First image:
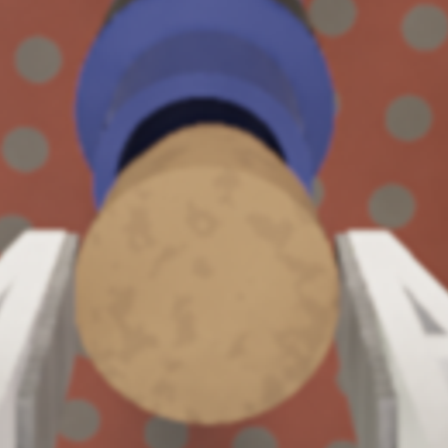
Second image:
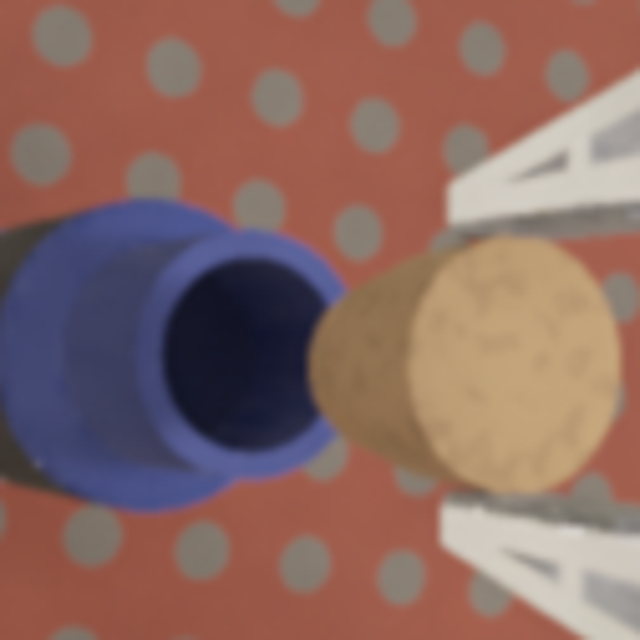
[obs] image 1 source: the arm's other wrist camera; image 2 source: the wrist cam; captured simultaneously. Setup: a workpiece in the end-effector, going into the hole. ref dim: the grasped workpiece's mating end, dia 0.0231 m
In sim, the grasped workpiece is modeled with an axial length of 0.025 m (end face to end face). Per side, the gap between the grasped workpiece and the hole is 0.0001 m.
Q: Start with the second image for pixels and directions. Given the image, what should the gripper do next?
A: Move the workpiece 1.3 mm toward the top of the picture and 5.3 mm to the near side. Then slide it straight in.
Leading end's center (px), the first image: (210, 202)
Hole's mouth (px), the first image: (202, 180)
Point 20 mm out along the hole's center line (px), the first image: (200, 242)
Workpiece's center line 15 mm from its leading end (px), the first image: (208, 255)
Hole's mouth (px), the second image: (253, 354)
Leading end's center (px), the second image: (383, 366)
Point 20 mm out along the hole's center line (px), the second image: (333, 354)
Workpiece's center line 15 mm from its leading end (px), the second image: (461, 365)
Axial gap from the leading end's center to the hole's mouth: 21.5 mm
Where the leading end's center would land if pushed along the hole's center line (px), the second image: (294, 365)
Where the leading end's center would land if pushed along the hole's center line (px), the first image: (211, 141)
